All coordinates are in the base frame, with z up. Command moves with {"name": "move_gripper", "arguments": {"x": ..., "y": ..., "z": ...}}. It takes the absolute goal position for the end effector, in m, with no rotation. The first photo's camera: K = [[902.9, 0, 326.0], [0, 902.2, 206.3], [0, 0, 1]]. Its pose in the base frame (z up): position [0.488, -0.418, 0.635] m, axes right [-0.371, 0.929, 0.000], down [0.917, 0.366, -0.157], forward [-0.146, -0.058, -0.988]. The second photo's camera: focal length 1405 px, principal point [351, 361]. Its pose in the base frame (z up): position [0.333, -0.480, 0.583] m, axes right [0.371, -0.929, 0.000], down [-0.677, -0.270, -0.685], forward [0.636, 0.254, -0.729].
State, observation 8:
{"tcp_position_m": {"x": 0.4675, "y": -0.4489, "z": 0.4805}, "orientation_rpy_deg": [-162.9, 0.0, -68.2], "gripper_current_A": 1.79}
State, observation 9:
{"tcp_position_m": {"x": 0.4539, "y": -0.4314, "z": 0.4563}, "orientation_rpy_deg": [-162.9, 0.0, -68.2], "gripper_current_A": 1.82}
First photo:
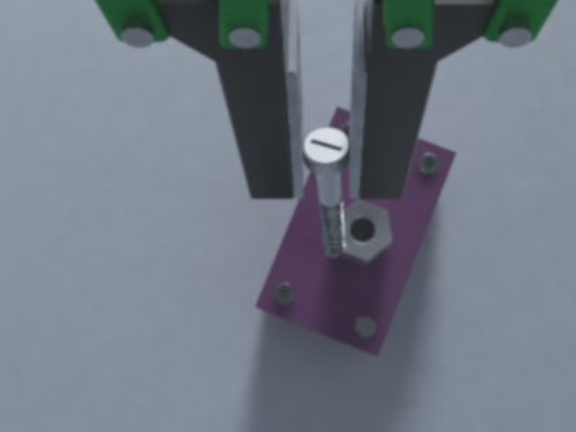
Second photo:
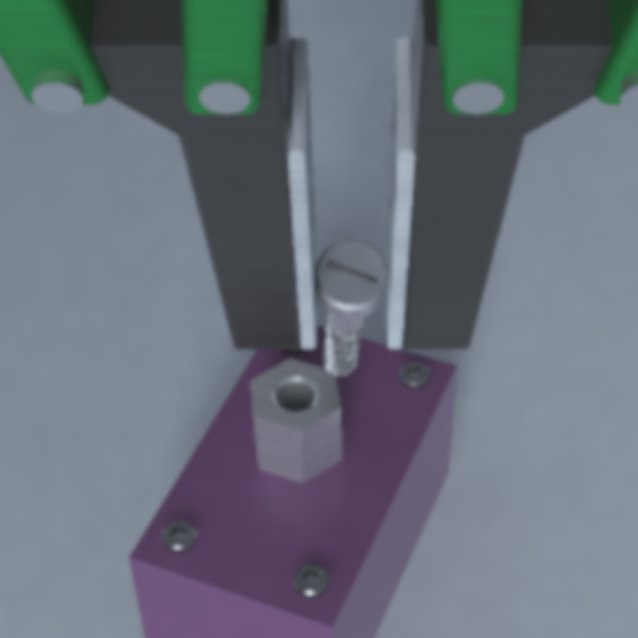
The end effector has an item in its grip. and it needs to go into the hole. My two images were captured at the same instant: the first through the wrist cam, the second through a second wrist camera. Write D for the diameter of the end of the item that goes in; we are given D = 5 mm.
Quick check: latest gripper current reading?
1.82 A
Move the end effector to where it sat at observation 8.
{"name": "move_gripper", "arguments": {"x": 0.4675, "y": -0.4489, "z": 0.4805}}
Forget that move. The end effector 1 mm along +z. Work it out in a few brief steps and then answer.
Now at {"x": 0.4539, "y": -0.4314, "z": 0.4563}
Move by {"x": 0.0000, "y": 0.0000, "z": 0.0010}
x: 0.4539 + 0.0000 = 0.4539
y: -0.4314 + 0.0000 = -0.4314
z: 0.4563 + 0.0010 = 0.4573
Answer: {"name": "move_gripper", "arguments": {"x": 0.4539, "y": -0.4314, "z": 0.4573}}
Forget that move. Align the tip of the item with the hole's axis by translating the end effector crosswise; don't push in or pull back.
{"name": "move_gripper", "arguments": {"x": 0.4472, "y": -0.4270, "z": 0.4563}}
